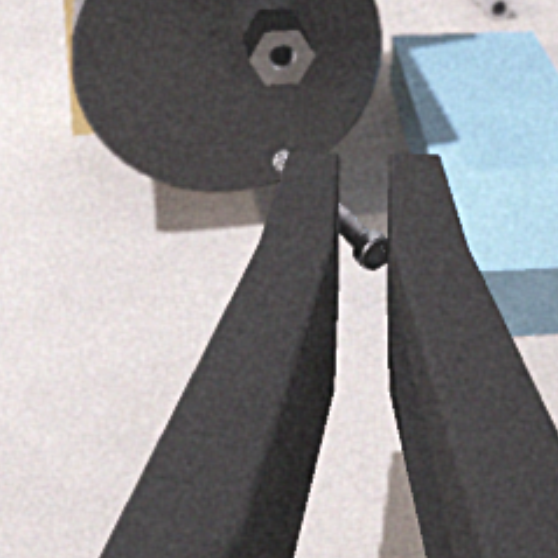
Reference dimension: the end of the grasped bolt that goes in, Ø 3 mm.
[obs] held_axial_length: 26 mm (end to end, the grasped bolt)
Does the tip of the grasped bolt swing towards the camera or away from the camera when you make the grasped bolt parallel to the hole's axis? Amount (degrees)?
5° away
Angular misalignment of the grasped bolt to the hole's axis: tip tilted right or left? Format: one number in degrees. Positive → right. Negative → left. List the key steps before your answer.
Tip at (281, 159)
20 mm back along its center line: (353, 231)
If it were straight, that would be at (304, 242)
The difference has a component of 50.0 px right
At about 7.99 px/mm, that's 50.0 / 7.99 = 6.3 mm
Its tail end leans asin(6.3 / 20) = 18° that way, so its tip points left
Answer: -18
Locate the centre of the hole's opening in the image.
(282, 57)
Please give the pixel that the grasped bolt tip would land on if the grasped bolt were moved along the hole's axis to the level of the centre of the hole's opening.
(255, 64)
